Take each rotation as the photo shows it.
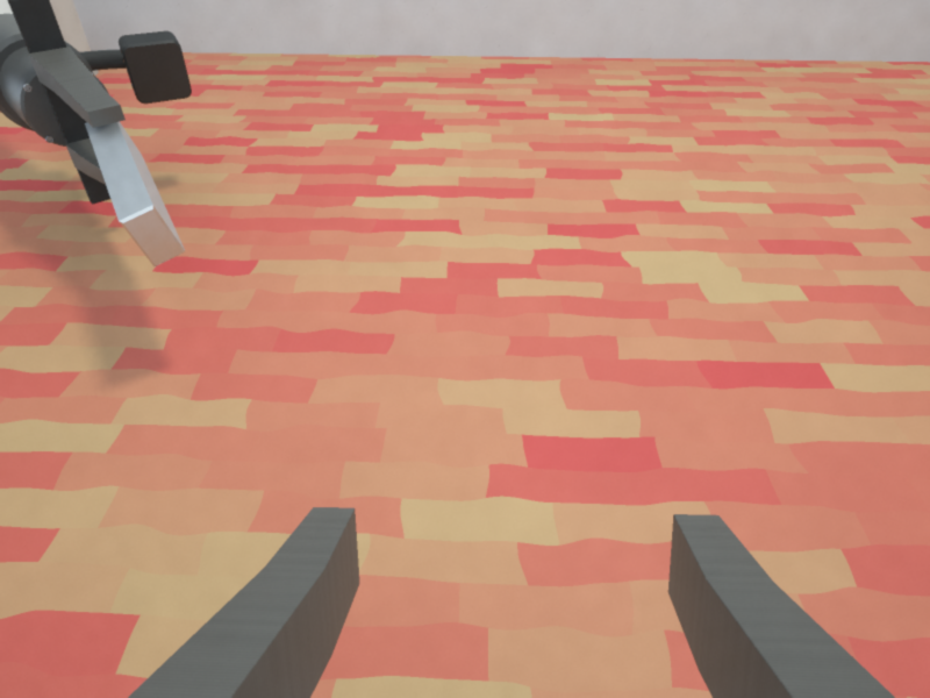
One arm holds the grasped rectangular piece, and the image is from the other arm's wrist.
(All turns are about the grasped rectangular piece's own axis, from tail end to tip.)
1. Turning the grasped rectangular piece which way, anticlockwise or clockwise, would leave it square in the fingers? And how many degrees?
Clockwise, 14.7°
